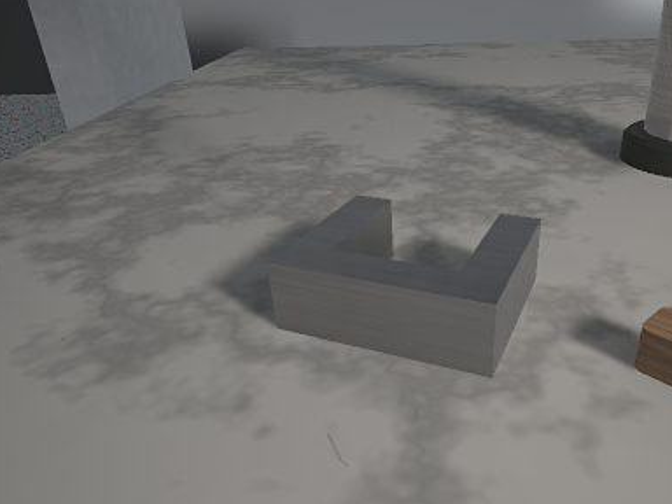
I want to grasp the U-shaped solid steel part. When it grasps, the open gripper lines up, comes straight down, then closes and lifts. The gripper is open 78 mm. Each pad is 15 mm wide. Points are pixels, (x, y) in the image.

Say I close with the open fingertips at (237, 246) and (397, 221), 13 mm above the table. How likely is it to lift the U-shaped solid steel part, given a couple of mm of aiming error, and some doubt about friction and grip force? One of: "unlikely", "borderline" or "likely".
unlikely
